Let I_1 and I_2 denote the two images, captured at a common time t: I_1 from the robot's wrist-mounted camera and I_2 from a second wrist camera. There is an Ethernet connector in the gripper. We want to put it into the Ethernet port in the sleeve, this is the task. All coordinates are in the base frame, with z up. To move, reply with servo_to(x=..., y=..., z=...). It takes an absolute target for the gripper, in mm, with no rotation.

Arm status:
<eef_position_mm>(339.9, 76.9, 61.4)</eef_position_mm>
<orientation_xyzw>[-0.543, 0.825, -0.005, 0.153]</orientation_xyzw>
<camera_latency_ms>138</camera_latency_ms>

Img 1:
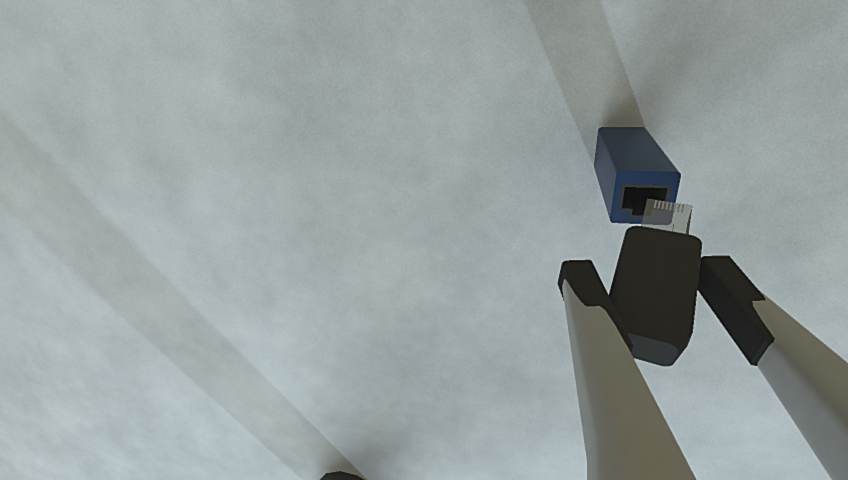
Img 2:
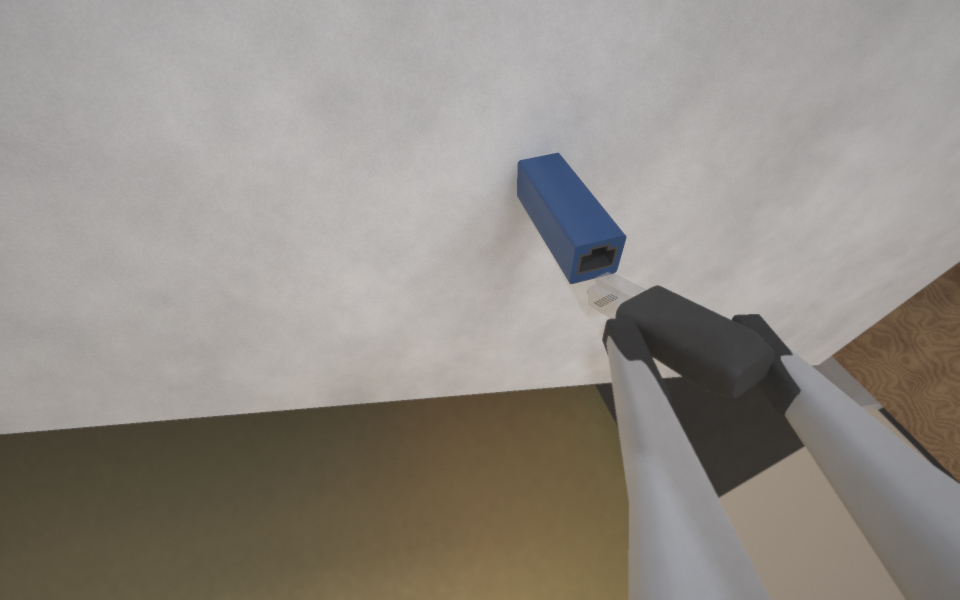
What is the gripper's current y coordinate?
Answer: 76.9
